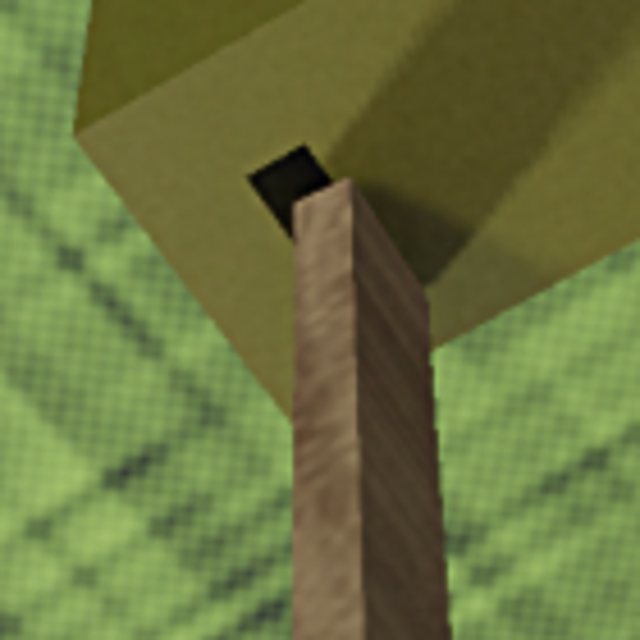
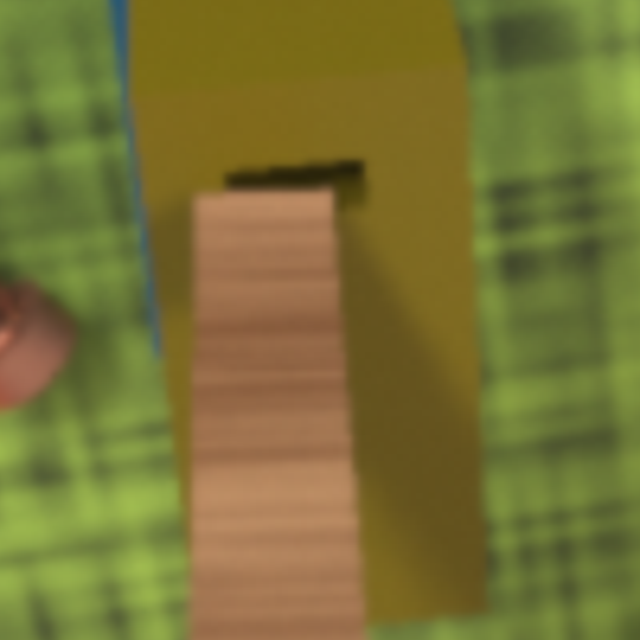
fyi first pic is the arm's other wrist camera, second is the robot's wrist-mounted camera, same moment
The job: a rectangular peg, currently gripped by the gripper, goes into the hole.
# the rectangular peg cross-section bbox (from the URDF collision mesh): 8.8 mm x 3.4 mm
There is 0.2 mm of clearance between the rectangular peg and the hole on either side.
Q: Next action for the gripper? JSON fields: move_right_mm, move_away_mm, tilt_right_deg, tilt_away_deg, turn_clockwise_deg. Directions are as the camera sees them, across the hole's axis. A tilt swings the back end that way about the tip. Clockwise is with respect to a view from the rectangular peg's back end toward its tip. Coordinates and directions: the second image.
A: {"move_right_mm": 2.3, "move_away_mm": -1.1, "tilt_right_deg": 2, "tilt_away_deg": 2, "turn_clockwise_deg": -3}
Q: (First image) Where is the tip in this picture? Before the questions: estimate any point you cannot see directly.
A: [361, 247]
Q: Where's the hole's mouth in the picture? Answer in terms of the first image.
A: [321, 223]
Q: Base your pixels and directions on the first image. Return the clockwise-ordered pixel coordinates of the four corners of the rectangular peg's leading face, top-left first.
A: [305, 202], [346, 182], [417, 291], [376, 310]
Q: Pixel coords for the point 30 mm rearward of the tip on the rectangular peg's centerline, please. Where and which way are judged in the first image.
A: [374, 601]
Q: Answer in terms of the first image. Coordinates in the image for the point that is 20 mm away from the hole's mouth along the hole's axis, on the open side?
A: [326, 427]
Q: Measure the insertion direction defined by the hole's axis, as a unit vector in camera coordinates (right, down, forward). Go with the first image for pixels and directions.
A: [-0.04, -0.47, 0.88]
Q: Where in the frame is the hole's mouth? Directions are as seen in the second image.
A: [296, 190]
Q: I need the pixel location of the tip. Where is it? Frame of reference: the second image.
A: [264, 210]
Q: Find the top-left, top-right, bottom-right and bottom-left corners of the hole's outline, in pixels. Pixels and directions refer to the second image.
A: [223, 172], [365, 158], [368, 207], [228, 220]
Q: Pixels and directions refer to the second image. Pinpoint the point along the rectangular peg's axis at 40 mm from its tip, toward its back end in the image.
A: [277, 628]
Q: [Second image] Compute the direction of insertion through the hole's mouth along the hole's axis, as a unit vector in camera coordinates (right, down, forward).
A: [-0.07, -0.53, 0.85]
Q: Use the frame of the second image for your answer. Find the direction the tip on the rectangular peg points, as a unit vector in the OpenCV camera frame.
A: [-0.03, -0.51, 0.86]
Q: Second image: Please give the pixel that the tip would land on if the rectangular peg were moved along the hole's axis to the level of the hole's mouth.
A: [263, 208]
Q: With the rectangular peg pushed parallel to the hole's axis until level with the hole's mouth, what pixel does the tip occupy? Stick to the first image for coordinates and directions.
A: [361, 244]
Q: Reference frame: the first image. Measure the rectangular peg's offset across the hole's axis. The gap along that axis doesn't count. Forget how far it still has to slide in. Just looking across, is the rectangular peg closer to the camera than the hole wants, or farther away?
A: farther away
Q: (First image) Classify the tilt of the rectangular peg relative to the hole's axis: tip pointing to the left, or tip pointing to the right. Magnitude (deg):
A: 0°
